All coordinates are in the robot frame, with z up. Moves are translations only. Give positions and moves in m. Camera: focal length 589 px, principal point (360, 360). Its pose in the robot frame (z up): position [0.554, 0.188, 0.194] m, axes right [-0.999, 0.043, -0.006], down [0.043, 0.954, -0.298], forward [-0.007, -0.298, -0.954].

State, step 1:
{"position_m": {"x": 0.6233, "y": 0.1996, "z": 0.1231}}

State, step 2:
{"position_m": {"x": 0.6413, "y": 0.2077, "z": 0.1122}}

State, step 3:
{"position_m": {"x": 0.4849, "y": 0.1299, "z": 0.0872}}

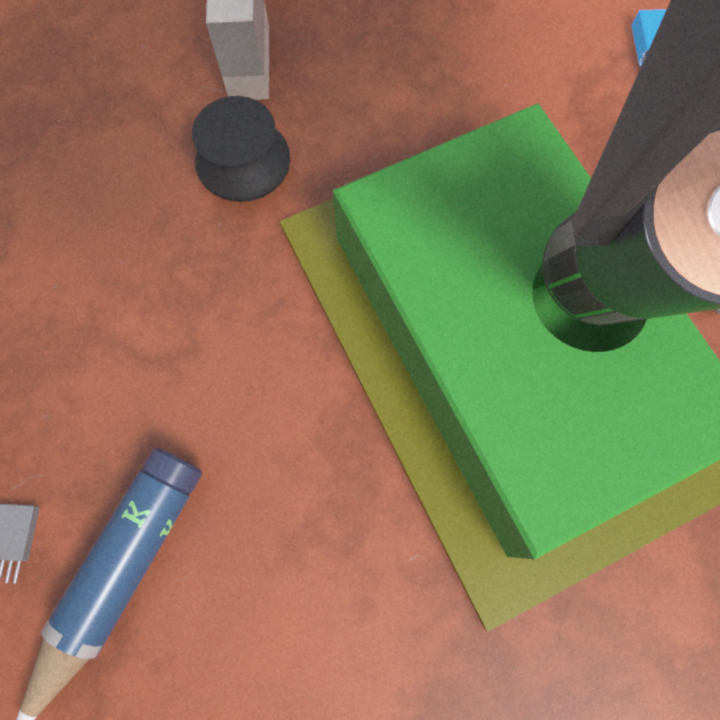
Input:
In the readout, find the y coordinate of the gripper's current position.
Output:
0.1299 m
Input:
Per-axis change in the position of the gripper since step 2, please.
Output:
{"x": -0.1564, "y": -0.0778, "z": -0.0250}
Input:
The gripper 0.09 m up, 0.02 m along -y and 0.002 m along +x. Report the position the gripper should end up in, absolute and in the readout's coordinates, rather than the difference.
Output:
{"x": 0.4869, "y": 0.1099, "z": 0.1772}
